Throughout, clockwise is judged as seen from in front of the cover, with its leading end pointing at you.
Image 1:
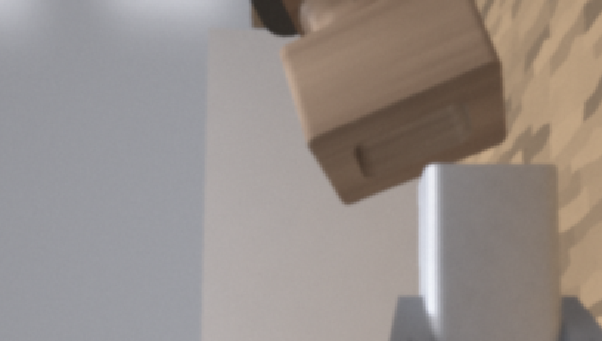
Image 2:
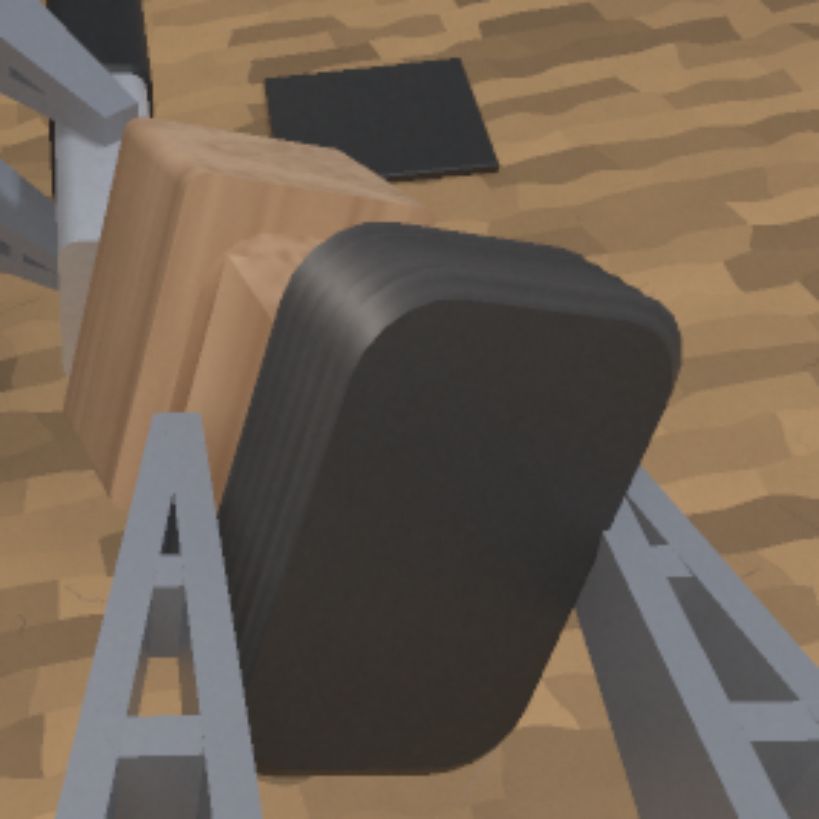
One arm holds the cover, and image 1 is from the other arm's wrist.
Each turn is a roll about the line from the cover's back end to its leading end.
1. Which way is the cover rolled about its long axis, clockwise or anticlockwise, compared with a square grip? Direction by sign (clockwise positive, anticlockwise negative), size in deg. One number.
-12
